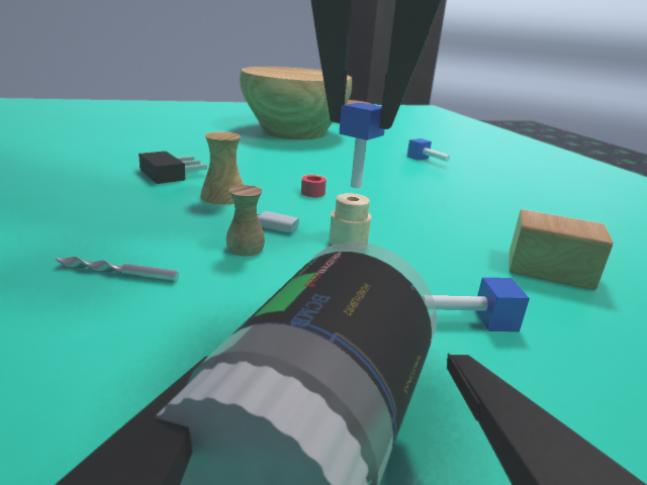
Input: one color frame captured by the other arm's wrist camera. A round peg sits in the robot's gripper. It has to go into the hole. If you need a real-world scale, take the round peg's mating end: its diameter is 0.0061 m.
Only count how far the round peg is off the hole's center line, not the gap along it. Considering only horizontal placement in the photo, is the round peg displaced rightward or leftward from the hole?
It's displaced rightward.
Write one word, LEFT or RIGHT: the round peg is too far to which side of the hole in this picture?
RIGHT
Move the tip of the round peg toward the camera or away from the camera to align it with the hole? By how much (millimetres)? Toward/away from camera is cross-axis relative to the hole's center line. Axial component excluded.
away, 5 mm
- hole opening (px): [352, 198]
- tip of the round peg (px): [356, 186]
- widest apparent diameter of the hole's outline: 13 px
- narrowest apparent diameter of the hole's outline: 4 px
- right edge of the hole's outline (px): [359, 199]
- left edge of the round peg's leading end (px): [350, 185]
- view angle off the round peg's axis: 72°
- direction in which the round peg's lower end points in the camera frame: [-0.08, 0.90, 0.42]
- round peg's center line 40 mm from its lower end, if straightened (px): [364, 110]
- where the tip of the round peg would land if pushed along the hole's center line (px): [354, 202]
